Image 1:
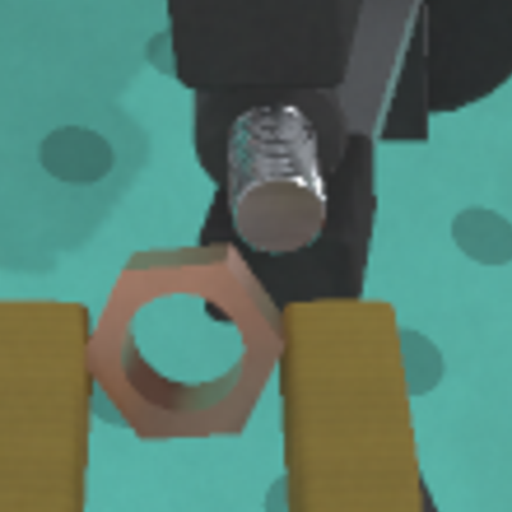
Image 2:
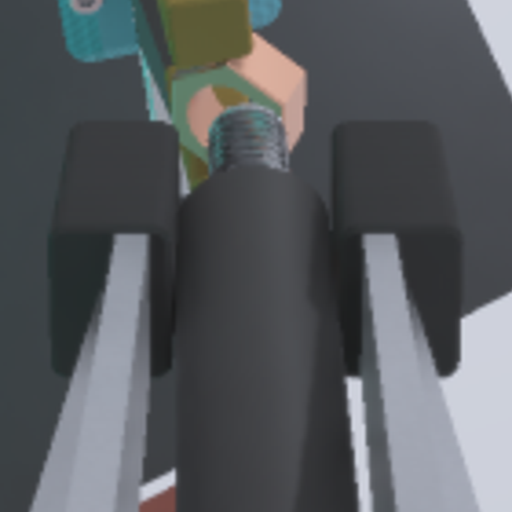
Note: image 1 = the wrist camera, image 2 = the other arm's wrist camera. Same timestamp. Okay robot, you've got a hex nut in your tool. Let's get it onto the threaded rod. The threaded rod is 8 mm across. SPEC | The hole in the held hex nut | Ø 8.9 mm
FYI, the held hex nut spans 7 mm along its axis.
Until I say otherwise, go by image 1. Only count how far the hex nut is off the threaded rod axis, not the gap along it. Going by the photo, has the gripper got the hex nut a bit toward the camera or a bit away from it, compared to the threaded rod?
A bit away from the camera, 2.1 mm.
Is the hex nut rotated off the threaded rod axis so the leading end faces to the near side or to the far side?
Far side
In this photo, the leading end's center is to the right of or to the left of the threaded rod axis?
Left
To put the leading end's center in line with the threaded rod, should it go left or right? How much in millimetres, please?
Right, 7.5 mm
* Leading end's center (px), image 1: (190, 328)
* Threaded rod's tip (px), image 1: (279, 216)
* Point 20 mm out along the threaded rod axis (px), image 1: (296, 371)
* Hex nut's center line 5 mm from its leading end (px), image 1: (184, 346)
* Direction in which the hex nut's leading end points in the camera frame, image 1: [0.10, -0.13, 0.99]
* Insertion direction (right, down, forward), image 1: [0.00, -0.50, 0.87]
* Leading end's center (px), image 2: (226, 122)
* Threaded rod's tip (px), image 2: (247, 134)
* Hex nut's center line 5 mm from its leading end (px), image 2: (243, 96)
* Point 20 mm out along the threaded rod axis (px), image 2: (240, 15)
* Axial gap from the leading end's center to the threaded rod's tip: 11.6 mm
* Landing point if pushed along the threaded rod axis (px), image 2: (229, 195)
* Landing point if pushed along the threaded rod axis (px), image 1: (190, 242)
